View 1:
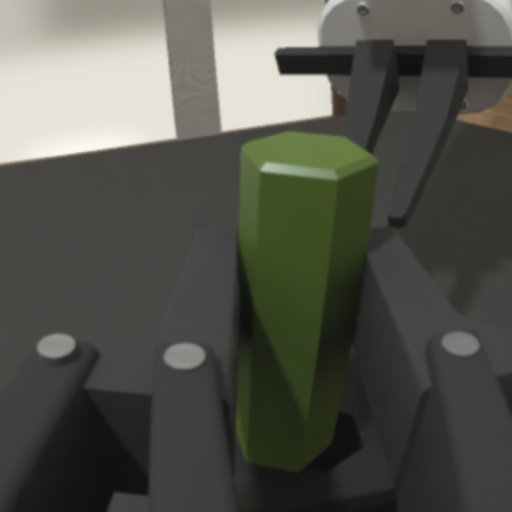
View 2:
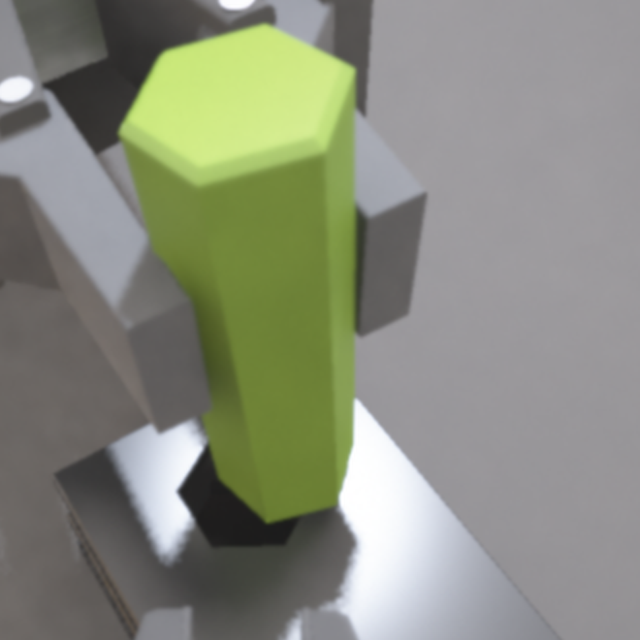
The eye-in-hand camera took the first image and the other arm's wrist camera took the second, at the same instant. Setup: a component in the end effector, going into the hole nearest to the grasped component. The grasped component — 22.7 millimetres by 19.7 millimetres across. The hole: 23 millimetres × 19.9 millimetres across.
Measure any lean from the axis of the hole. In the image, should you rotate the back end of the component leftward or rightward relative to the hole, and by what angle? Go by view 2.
Rightward, 8°

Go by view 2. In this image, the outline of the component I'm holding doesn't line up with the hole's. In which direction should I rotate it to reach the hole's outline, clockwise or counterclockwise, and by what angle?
Clockwise, 10°.

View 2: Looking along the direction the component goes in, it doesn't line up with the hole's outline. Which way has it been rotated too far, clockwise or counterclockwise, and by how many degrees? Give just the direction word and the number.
counterclockwise 10

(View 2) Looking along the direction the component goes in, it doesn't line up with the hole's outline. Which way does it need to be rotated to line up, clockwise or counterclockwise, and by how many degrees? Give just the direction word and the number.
clockwise 10

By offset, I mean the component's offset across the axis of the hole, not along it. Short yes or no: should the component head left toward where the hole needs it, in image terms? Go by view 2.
Yes

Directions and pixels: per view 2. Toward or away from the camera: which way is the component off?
Away from the camera

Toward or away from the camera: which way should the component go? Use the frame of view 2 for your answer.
Toward the camera

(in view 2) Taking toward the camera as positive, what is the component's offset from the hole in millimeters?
-4.7 mm
